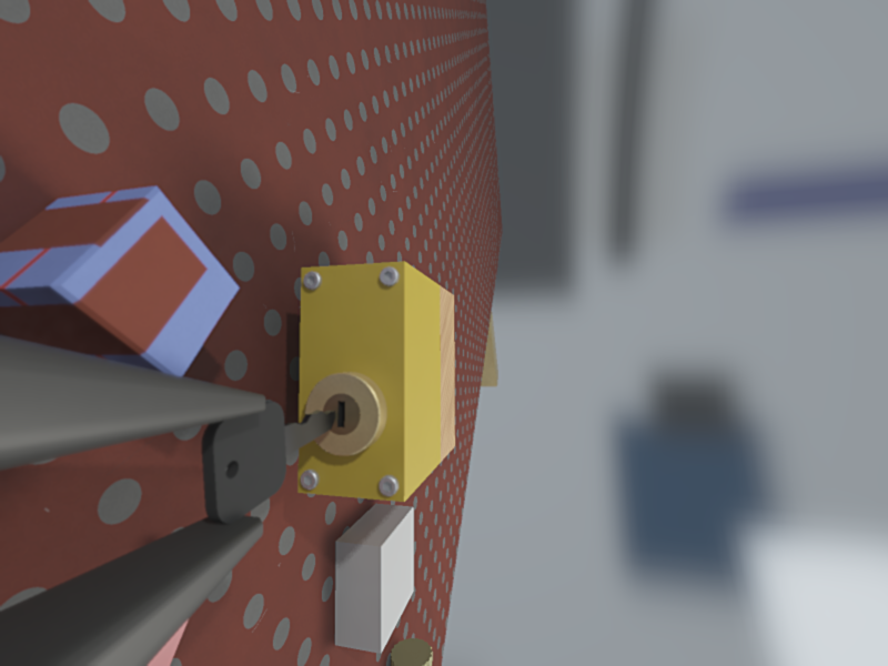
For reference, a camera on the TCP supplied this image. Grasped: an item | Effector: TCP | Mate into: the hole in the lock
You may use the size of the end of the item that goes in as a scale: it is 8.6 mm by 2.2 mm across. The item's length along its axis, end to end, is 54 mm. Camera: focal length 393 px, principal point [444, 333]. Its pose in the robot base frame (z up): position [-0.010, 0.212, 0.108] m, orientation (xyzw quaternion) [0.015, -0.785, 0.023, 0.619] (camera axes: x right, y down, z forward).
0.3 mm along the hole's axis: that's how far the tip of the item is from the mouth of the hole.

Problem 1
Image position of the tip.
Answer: [332, 414]
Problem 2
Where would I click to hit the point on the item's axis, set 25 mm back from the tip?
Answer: [289, 436]
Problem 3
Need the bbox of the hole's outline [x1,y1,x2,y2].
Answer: [337, 400, 345, 427]
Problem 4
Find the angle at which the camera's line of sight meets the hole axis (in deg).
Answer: 29
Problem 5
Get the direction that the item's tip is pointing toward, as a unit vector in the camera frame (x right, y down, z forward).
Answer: [0.22, -0.06, 0.97]
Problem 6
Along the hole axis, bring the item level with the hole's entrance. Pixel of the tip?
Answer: [333, 414]
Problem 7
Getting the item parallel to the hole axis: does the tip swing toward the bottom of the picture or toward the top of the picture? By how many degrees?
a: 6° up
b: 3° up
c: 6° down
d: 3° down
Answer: c
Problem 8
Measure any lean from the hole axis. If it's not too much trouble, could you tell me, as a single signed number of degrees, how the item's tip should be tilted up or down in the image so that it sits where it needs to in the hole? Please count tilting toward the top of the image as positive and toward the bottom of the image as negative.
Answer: -6°
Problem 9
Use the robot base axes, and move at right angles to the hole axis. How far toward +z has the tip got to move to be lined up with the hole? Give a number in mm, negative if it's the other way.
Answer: 3.2
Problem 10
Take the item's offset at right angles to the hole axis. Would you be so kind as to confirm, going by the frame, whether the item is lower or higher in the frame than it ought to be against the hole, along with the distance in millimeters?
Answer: Higher, 0.9 mm
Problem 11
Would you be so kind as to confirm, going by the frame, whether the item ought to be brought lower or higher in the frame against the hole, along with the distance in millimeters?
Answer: Lower, 0.9 mm
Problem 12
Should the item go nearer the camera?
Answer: Yes
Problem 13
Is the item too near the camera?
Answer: No
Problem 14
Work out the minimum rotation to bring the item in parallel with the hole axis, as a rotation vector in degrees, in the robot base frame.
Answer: [0, 0, -6]
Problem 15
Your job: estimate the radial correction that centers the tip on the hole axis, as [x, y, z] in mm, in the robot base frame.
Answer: [0.0, -0.1, 3.2]
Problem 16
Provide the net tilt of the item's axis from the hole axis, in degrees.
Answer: 6
